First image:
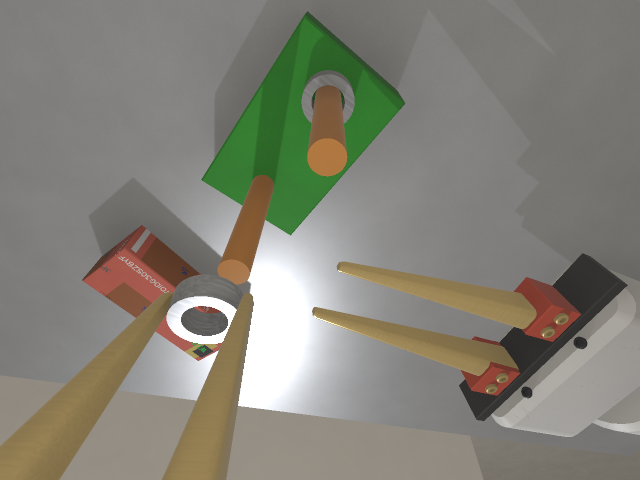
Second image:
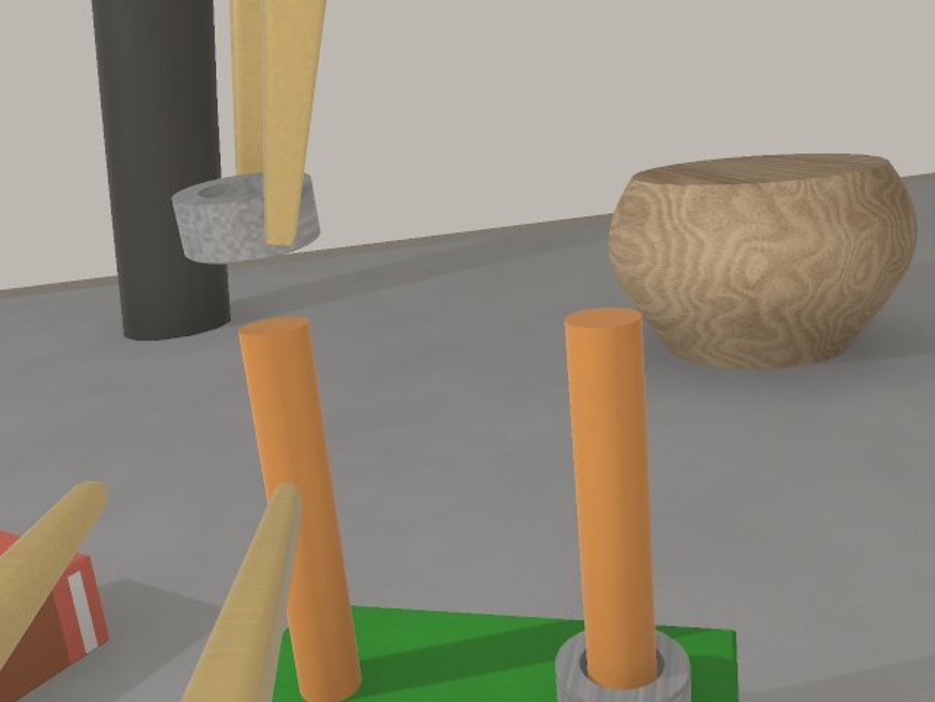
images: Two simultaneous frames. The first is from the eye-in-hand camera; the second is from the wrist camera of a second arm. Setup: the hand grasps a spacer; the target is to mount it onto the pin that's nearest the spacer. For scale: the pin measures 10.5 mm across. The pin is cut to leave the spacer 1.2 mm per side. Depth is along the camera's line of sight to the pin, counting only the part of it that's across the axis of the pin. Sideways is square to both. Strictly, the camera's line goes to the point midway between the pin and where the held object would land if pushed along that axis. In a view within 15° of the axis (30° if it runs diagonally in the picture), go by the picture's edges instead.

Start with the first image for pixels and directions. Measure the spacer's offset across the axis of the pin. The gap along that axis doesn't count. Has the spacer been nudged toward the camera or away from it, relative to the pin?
Away from it
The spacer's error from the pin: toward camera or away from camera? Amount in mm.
Away from camera, 2 mm.
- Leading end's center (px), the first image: (209, 298)
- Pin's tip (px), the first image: (233, 272)
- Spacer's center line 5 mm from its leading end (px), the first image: (207, 311)
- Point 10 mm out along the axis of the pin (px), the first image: (226, 293)
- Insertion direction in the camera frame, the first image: [0.02, -0.57, 0.82]
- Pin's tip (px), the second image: (273, 325)
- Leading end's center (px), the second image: (253, 243)
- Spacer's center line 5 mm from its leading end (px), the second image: (247, 211)
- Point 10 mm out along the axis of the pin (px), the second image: (263, 260)
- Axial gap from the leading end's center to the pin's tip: 12 mm
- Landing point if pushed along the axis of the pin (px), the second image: (266, 320)
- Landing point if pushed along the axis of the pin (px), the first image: (219, 272)
